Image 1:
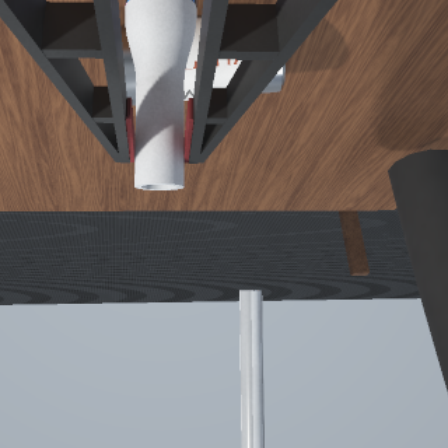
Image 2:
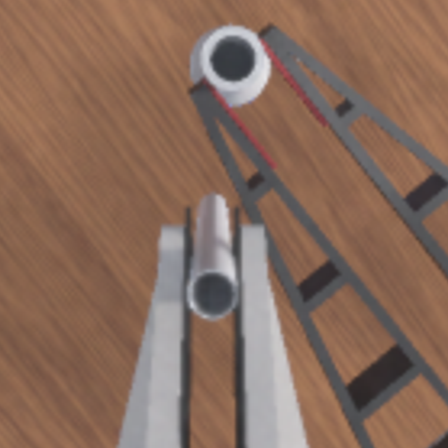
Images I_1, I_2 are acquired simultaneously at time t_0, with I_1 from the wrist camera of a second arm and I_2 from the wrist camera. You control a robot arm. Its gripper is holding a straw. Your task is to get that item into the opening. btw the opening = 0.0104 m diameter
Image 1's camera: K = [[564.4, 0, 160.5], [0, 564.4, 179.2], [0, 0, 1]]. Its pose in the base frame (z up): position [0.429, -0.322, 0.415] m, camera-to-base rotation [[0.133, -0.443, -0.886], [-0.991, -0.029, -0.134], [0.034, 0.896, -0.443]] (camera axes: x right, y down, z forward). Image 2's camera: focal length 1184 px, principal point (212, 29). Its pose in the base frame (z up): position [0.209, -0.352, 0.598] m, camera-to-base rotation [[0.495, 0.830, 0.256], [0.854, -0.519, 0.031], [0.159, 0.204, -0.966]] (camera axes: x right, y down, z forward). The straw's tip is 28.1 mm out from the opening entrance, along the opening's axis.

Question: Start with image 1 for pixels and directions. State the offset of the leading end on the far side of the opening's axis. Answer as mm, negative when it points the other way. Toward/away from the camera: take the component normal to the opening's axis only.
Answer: -19
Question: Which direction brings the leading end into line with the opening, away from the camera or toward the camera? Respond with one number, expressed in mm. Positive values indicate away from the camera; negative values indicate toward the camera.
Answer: 19
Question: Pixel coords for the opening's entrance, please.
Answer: (159, 187)
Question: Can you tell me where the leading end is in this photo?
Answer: (250, 290)
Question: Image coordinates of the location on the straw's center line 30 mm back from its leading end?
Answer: (252, 419)
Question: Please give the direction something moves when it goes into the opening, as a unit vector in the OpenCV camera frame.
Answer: [0.01, -0.99, 0.15]
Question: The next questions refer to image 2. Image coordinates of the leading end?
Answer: (212, 207)
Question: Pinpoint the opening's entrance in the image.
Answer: (233, 58)
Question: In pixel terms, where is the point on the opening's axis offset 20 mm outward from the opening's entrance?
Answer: (234, 55)
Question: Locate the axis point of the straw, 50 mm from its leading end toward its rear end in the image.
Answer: (212, 236)
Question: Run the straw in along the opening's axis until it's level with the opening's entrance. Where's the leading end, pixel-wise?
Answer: (212, 196)
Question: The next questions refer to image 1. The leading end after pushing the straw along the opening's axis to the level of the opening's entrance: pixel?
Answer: (249, 176)
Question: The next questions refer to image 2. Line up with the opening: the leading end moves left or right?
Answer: Right
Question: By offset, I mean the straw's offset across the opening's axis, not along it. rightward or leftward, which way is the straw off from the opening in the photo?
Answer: leftward
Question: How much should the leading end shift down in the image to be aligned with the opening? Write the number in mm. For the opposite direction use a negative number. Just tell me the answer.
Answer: -30
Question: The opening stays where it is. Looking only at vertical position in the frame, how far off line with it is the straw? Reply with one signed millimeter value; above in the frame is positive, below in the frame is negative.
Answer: -30 mm
